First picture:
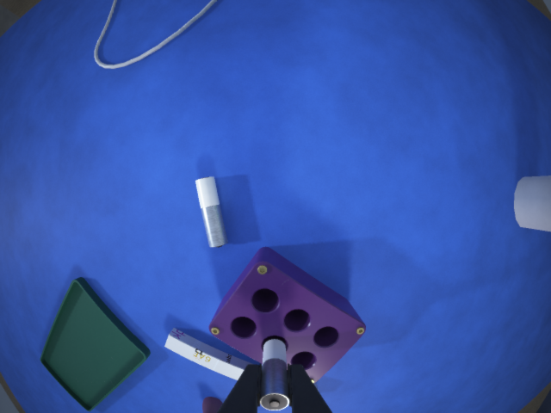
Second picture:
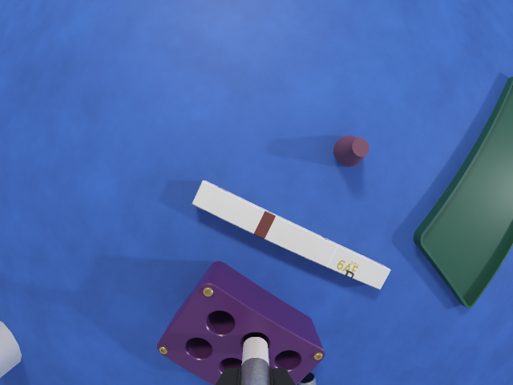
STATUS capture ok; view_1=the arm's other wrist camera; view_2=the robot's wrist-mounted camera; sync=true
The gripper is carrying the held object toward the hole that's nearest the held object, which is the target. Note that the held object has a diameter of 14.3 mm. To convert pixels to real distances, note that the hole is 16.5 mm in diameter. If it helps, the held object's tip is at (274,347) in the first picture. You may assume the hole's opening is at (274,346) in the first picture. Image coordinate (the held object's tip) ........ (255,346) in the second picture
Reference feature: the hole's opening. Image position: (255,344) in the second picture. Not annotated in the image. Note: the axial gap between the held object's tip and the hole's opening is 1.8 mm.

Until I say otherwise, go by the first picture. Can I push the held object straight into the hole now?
Yes. It's lined up and straight, so guide it straight in.

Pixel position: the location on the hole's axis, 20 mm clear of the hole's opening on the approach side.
(274,364)

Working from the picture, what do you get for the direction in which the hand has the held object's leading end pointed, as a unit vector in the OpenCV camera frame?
[0.00, -0.04, 1.00]

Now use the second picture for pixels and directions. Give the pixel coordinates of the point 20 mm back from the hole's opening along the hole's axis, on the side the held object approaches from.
(255,364)

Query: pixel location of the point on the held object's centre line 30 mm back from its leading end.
(255,378)

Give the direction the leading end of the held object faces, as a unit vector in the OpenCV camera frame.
[0.00, -0.04, 1.00]

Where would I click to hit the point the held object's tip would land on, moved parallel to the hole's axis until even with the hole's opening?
(255,344)

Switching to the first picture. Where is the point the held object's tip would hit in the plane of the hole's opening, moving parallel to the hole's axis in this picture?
(274,345)
